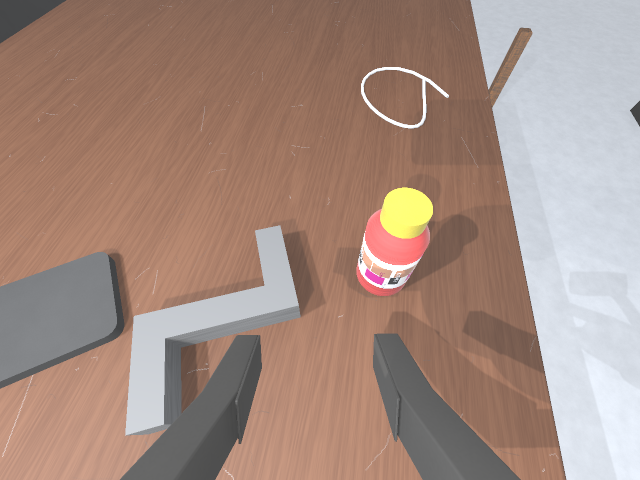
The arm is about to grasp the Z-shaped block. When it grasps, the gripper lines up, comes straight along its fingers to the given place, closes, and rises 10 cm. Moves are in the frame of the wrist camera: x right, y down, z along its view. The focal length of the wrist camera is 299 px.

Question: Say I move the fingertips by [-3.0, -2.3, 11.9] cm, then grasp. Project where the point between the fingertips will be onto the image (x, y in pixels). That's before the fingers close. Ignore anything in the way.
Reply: [280, 264]

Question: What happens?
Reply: It's held firmly, and lifts cleanly.

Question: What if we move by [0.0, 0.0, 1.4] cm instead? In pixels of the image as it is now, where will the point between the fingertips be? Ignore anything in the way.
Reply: [317, 338]

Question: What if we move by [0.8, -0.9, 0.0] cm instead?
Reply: [338, 326]

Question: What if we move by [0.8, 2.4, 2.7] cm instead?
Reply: [334, 381]

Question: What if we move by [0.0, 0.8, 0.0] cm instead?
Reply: [317, 372]
